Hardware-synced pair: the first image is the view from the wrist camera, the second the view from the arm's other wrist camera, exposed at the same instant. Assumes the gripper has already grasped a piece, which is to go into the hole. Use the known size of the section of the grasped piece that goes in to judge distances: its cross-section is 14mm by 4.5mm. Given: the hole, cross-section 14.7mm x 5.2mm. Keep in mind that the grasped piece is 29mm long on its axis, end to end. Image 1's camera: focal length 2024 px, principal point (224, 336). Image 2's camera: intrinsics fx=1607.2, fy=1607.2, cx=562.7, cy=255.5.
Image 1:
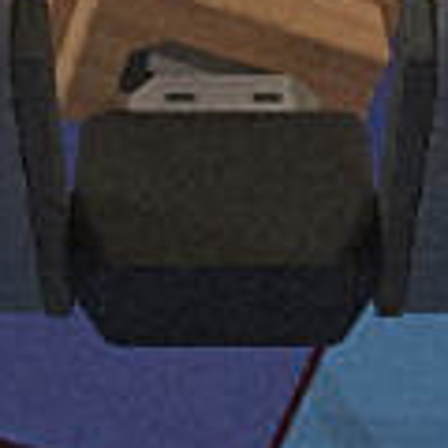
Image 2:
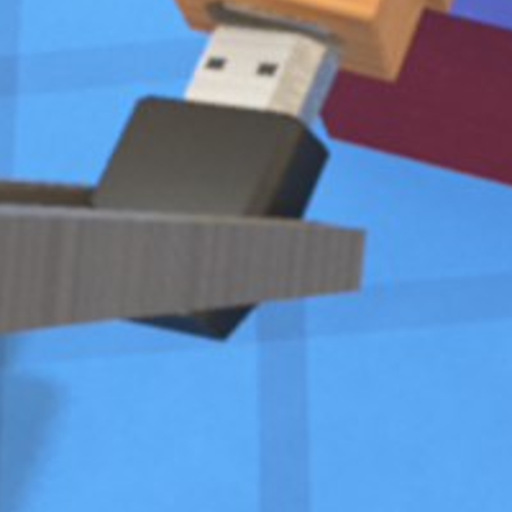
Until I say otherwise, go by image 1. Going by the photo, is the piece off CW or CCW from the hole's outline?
It's off 20° CCW.
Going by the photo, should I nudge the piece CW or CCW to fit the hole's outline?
Nudge it 20° CW.
